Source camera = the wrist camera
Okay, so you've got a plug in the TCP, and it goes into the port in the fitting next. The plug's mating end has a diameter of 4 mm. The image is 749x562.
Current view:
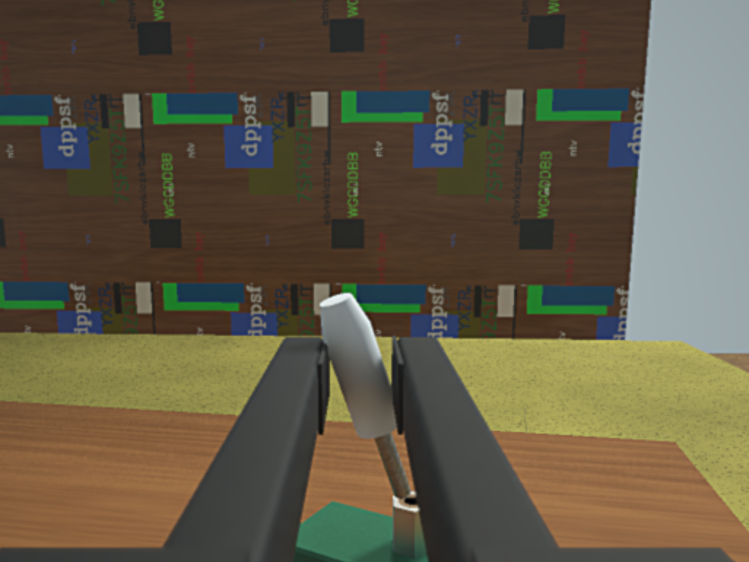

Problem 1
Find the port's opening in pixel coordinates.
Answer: (413, 501)
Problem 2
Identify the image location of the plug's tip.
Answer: (403, 495)
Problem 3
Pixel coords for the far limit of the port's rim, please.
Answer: (413, 496)
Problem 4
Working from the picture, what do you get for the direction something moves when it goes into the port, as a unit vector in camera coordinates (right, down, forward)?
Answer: [0.00, 0.98, 0.19]
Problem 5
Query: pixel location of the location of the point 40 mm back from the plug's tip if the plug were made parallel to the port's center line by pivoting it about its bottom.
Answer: (405, 320)
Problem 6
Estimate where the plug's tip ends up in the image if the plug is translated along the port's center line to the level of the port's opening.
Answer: (403, 511)
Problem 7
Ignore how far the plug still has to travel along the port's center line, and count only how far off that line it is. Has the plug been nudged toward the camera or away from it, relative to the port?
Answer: Toward it
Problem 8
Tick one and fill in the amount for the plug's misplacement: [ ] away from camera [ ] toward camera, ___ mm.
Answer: Toward camera, 5.5 mm
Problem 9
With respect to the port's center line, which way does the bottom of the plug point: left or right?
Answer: right
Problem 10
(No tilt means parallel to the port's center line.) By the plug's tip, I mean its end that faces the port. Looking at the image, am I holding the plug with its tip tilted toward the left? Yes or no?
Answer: No
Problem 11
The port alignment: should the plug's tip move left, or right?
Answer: right
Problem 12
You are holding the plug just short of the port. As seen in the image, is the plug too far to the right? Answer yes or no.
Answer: No
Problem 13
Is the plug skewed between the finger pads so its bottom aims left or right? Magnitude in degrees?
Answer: right, 18 degrees
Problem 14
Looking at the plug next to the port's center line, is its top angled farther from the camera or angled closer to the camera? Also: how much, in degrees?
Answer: closer, 8 degrees
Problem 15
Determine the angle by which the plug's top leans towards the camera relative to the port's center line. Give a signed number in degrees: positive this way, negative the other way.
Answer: 8
